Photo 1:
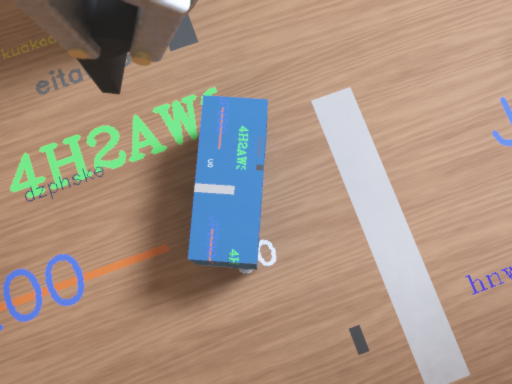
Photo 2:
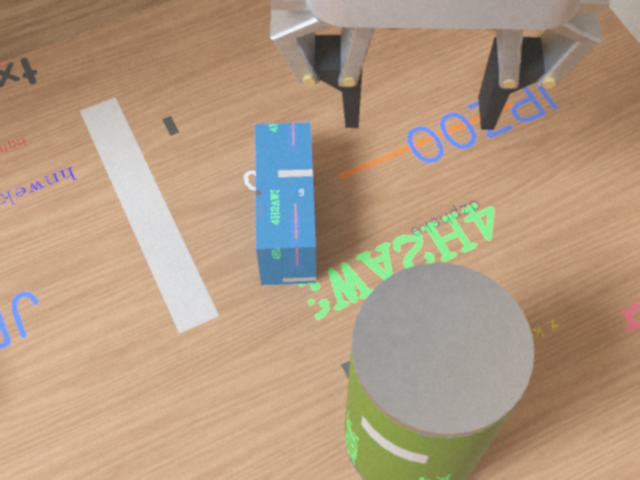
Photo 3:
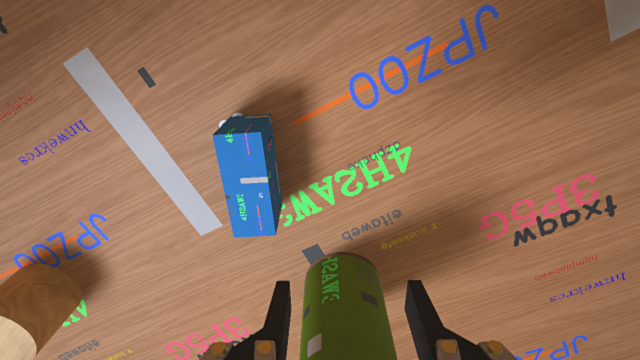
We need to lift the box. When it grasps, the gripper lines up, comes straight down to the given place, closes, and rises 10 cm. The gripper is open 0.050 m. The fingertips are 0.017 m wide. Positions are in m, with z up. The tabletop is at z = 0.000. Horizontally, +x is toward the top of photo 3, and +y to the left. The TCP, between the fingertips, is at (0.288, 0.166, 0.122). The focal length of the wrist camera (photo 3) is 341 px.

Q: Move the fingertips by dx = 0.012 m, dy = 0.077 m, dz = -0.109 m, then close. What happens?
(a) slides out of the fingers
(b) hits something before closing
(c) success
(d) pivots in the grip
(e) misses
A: b
